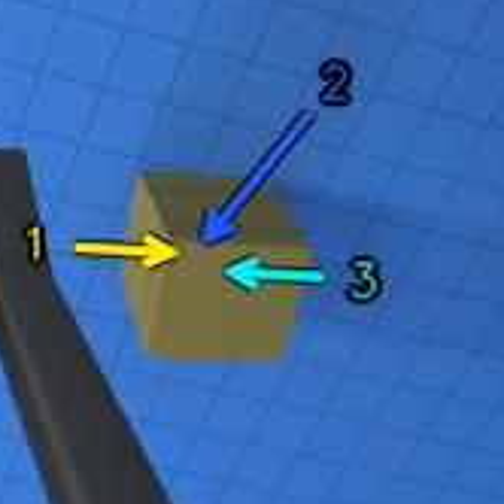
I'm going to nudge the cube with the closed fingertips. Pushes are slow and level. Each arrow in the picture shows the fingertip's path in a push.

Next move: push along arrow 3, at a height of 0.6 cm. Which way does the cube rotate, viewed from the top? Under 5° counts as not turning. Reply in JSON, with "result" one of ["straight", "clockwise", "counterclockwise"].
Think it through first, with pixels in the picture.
The push goes from (320, 276) to (230, 271).
In the picture, it goes mostly left.
The center of mass is at (207, 263). Projected to the push's height, it's at (194, 237).
The push's line passes below the center of mass.
Pushing left, below the center of mass, turns it clockwise.
Answer: {"result": "clockwise"}
